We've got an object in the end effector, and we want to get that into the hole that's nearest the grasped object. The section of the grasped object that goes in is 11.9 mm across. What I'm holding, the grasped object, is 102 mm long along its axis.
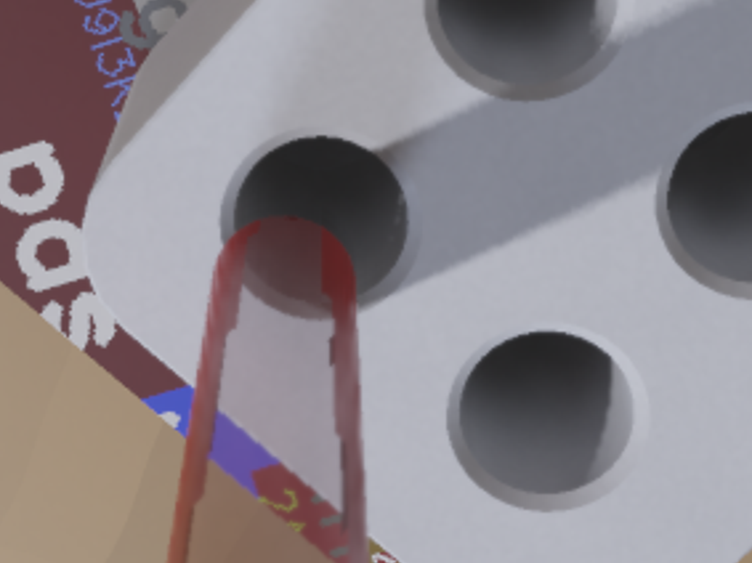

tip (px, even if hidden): [283, 281]
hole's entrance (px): [320, 224]
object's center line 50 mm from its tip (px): [269, 533]
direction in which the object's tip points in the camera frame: [0.09, -0.19, 0.98]
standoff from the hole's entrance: 3 mm
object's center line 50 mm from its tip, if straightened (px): [269, 533]
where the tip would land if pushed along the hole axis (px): [284, 269]
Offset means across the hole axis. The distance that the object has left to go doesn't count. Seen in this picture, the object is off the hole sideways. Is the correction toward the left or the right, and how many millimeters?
Toward the right, 3 mm
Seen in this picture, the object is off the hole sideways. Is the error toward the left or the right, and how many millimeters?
Toward the left, 3 mm
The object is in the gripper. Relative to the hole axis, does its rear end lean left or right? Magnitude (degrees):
0°
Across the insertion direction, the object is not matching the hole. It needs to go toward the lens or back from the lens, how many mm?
Toward the lens, 4 mm.
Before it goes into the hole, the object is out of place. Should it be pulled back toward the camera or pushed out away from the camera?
Pulled back
